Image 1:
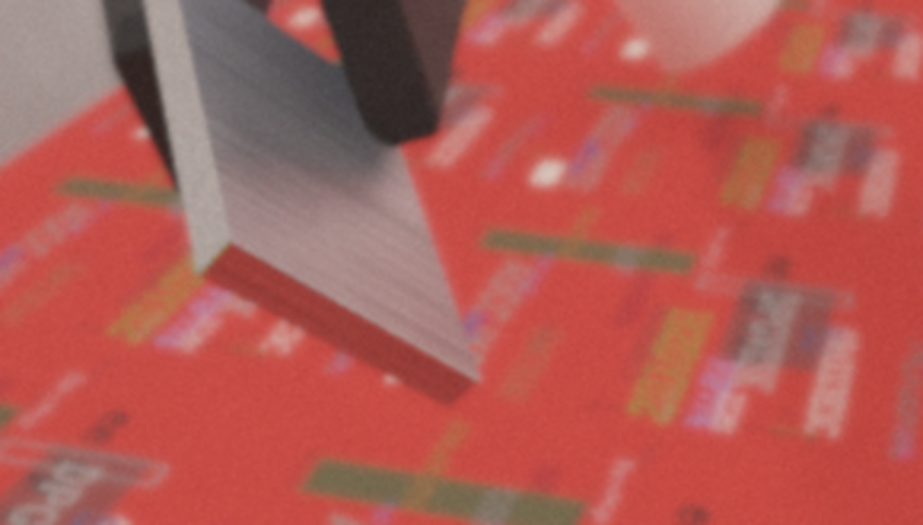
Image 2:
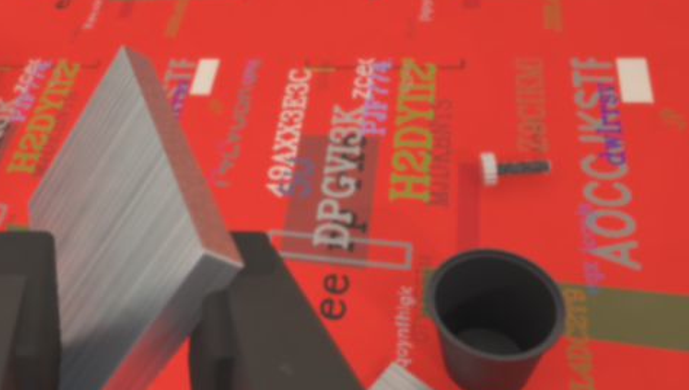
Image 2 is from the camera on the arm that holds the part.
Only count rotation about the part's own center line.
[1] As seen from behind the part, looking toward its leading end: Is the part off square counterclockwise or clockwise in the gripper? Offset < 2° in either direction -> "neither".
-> Clockwise
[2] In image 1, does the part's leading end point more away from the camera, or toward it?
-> Toward
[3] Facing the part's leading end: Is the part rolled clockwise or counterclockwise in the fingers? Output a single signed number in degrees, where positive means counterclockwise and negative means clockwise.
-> 31
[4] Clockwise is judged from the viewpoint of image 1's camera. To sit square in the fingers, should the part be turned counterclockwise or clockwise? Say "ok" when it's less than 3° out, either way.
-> Clockwise
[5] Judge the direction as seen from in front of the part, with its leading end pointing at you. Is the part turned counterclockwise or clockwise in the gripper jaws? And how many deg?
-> 31° counterclockwise
